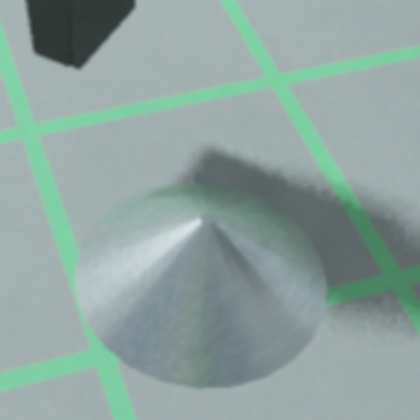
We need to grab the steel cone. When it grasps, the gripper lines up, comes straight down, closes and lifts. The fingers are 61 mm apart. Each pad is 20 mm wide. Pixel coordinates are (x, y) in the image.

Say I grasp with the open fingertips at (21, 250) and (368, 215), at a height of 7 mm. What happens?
It slips out of the fingers as they lift.
